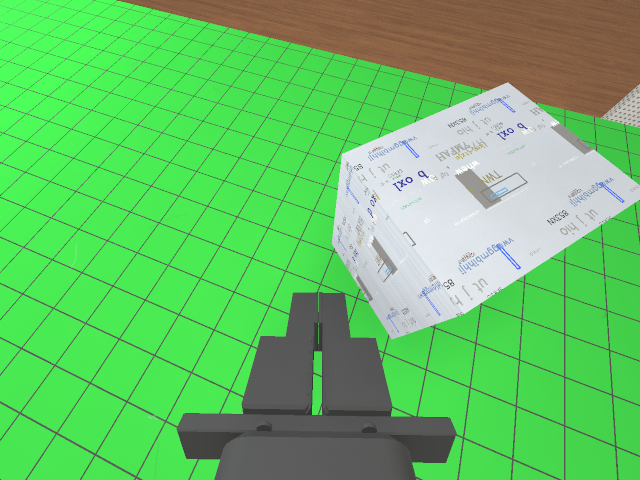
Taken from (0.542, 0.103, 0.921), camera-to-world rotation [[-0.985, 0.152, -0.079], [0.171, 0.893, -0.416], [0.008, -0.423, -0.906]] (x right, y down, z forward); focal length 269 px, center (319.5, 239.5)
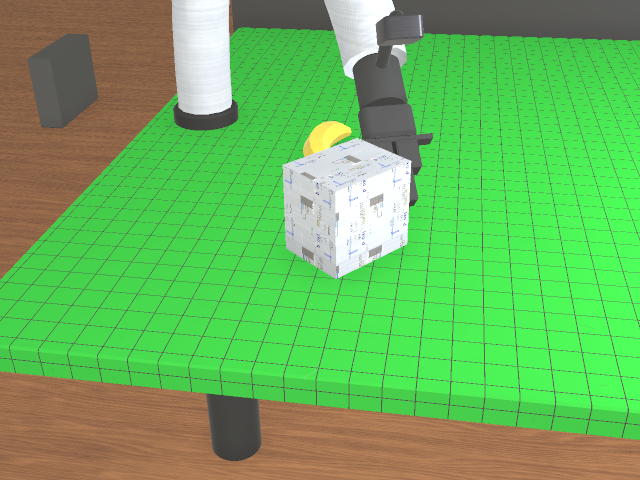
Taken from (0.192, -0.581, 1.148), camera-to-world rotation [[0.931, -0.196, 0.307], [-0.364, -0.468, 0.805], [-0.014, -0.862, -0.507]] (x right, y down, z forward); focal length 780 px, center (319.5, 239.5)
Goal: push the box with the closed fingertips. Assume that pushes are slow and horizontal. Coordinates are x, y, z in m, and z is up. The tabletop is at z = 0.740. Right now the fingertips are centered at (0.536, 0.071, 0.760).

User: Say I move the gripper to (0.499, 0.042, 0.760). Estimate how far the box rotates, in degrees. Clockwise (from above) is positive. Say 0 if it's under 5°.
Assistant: 7

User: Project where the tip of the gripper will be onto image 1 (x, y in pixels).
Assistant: (366, 251)

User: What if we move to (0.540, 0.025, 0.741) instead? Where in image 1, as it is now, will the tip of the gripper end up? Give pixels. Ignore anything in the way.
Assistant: (302, 248)

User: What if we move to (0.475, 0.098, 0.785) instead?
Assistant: (451, 327)
